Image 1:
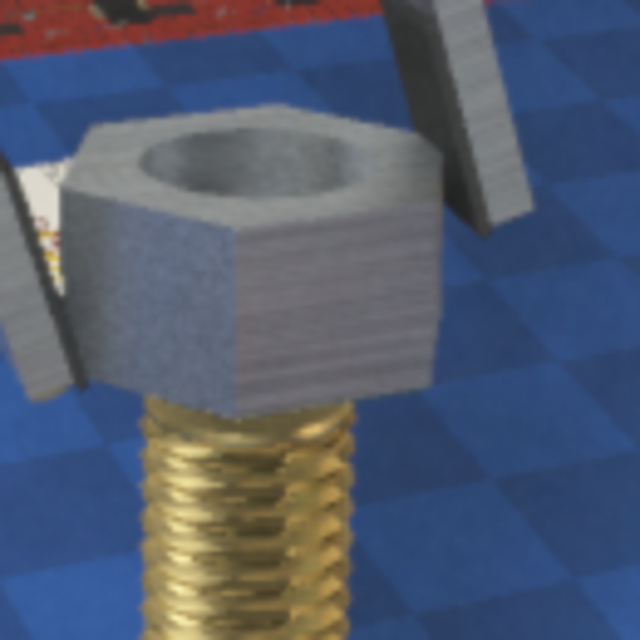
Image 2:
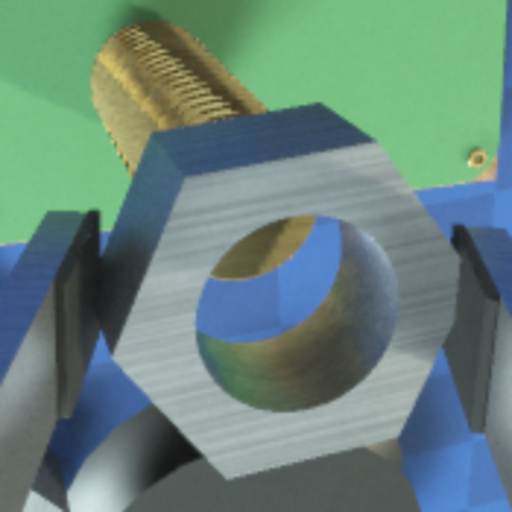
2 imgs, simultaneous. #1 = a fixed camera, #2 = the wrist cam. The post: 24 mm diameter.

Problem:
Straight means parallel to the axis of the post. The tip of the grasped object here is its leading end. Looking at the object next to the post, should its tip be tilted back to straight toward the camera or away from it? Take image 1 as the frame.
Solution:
Its tip should be tilted back away from the camera.

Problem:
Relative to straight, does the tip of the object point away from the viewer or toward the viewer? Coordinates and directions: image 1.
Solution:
toward

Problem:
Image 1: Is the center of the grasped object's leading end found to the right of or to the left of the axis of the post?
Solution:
right

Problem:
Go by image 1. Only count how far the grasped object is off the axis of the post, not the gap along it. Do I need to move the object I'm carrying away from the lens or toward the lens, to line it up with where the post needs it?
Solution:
I need to move it away from the lens.
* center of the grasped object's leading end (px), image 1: [257, 344]
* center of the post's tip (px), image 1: [248, 392]
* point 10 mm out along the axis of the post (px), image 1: [249, 309]
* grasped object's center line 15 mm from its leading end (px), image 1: [257, 211]
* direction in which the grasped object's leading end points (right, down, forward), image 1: [-0.03, 0.92, 0.38]
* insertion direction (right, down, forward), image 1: [-0.04, 0.90, 0.43]
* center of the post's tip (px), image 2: [241, 205]
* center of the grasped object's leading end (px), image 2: [252, 256]
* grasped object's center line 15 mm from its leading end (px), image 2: [286, 299]
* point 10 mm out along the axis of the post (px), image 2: [261, 232]
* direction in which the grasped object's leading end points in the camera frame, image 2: [-0.27, -0.34, 0.90]
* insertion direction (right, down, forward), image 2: [-0.26, -0.38, 0.89]
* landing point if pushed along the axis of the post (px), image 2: [238, 235]
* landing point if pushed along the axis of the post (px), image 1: [256, 409]

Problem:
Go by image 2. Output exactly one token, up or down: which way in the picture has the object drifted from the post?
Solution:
down

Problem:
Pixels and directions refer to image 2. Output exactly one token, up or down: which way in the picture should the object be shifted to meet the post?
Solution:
up
